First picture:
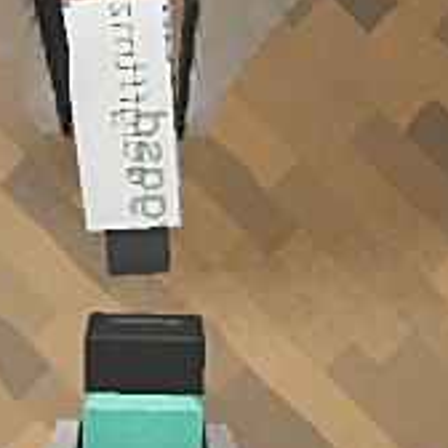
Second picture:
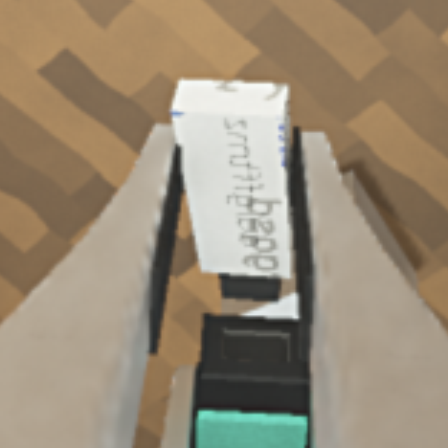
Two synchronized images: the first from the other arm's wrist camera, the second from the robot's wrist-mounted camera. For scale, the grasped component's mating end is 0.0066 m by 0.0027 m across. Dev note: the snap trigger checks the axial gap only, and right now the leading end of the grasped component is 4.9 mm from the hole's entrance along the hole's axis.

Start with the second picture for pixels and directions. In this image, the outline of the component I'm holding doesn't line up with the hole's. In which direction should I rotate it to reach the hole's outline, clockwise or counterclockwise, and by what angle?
Counterclockwise, 7°.
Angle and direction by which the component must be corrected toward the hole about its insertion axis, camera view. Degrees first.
7° counterclockwise
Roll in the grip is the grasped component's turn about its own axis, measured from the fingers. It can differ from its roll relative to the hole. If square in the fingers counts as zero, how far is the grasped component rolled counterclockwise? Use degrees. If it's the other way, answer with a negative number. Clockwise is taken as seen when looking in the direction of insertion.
-7
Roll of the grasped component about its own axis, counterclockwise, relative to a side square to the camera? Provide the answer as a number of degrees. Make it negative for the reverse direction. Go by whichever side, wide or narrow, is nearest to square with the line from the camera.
-14
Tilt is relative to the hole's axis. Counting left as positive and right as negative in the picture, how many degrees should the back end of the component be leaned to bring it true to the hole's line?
-7°
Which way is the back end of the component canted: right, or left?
It's canted left.
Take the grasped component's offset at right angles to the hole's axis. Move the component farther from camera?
No
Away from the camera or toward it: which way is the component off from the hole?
away
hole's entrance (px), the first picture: (145, 324)
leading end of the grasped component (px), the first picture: (140, 271)
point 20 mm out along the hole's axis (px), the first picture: (150, 139)
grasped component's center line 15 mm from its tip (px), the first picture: (128, 136)
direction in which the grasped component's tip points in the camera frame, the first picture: [0.09, 0.98, 0.20]
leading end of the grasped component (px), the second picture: (252, 291)
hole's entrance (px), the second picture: (255, 345)
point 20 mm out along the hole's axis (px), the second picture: (263, 225)
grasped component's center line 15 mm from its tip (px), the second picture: (241, 199)
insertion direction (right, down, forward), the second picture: [-0.03, 0.83, 0.56]
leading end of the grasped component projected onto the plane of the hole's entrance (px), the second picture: (250, 318)
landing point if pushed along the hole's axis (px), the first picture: (139, 314)
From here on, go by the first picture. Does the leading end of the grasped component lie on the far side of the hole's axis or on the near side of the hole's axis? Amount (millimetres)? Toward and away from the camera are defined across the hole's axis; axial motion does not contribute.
4 mm to the far side
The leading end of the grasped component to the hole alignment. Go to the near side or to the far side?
near side
